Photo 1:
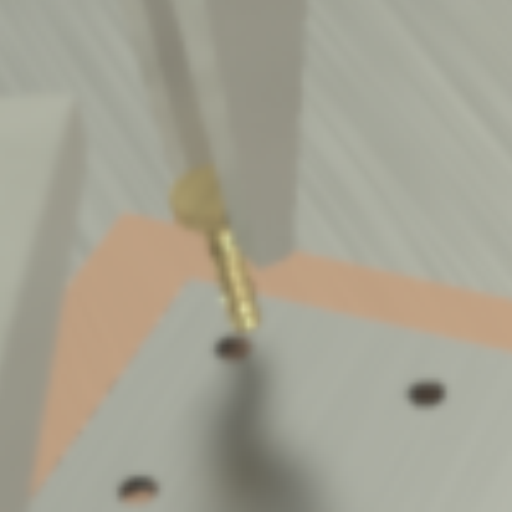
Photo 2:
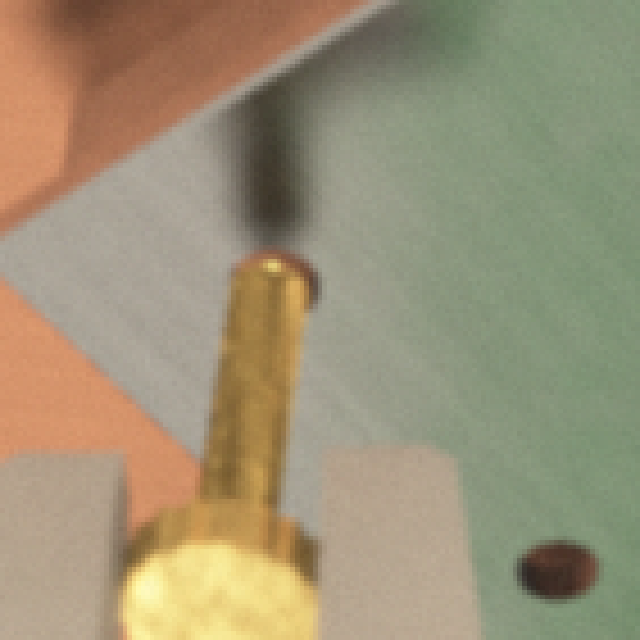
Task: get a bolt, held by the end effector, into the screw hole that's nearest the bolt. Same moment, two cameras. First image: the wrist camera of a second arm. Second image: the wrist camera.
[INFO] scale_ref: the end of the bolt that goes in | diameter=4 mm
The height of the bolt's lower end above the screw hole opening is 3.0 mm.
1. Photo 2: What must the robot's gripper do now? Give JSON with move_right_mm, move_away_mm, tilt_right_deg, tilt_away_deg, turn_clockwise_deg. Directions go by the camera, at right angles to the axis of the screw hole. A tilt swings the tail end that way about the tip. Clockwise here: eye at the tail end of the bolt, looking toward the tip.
{"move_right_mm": 0.3, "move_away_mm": 2.2, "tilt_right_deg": 4, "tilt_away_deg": -6, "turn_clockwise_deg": 0}
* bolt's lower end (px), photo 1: (246, 322)
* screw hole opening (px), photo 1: (233, 348)
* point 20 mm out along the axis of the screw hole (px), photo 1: (216, 222)
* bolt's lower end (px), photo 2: (269, 290)
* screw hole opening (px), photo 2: (274, 286)
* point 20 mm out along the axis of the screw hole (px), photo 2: (261, 558)
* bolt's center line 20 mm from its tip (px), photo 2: (224, 597)
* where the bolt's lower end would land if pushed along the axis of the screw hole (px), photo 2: (271, 252)
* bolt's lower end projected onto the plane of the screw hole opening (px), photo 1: (248, 340)

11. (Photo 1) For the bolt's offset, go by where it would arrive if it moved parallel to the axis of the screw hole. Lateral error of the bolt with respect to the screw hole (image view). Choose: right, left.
Right

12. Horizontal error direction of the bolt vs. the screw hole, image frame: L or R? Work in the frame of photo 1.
R
